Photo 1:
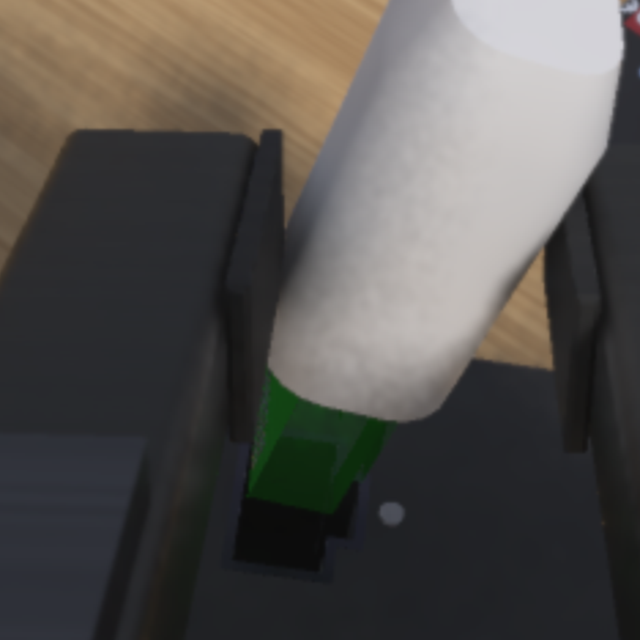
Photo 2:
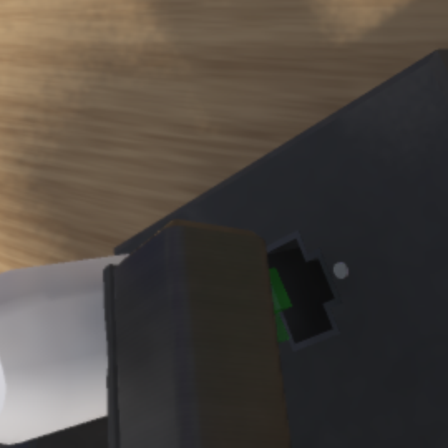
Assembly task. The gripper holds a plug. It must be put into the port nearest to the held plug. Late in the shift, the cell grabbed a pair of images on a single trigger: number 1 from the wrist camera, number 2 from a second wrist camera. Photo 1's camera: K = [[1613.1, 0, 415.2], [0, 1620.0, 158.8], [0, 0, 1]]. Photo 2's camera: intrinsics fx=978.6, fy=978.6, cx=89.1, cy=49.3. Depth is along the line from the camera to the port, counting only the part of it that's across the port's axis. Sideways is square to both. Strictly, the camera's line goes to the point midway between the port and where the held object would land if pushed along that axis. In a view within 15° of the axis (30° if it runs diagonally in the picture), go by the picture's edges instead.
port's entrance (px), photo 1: (286, 500)
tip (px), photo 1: (295, 441)
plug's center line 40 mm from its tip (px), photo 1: (486, 90)
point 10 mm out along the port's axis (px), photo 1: (299, 429)
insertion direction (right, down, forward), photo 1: [-0.16, 0.69, 0.70]
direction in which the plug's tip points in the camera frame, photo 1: [-0.34, 0.65, 0.68]
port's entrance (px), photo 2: (295, 291)
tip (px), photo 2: (251, 302)
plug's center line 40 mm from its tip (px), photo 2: (23, 353)
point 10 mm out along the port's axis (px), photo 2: (243, 304)
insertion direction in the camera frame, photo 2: [0.79, -0.02, 0.61]
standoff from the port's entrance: 8.3 mm
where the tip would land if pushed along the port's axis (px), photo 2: (295, 291)
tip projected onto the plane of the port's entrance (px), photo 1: (284, 500)
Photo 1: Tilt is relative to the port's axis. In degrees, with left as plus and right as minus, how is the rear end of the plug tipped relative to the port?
-11°
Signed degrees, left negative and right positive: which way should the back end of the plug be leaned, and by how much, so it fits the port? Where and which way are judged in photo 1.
-11°
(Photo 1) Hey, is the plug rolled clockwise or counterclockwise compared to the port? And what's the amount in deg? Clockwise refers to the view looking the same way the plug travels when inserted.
counterclockwise, 2°
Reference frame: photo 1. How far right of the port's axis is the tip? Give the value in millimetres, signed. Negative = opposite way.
-0.2
